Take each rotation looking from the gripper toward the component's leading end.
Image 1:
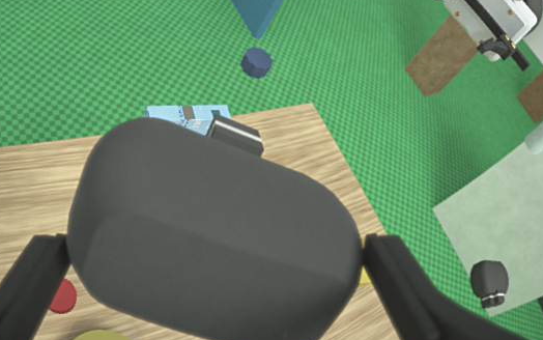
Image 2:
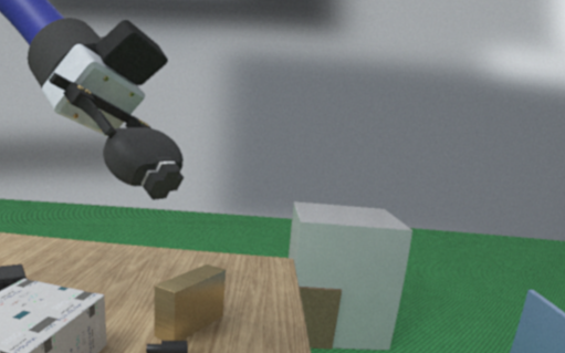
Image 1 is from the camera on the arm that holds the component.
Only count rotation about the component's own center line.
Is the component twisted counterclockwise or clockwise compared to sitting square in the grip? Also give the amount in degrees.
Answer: clockwise, 23°
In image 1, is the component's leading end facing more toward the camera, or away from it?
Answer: away
